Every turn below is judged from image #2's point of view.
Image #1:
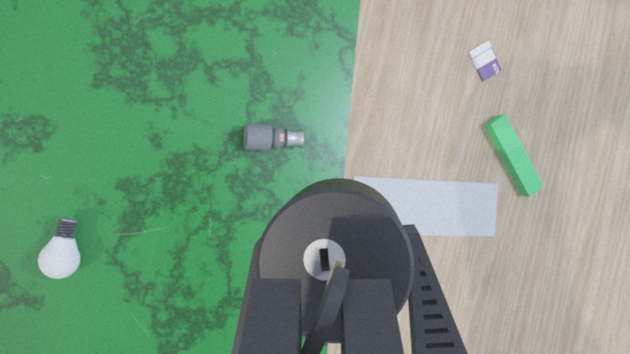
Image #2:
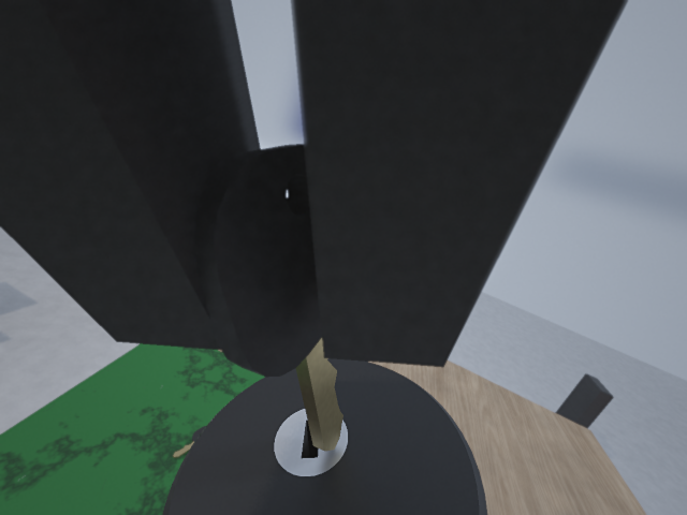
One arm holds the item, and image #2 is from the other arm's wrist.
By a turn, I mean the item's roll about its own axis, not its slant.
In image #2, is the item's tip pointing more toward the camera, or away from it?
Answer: Away
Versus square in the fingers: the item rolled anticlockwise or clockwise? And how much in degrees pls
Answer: Clockwise, 21.7 deg
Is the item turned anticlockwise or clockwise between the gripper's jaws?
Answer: Clockwise
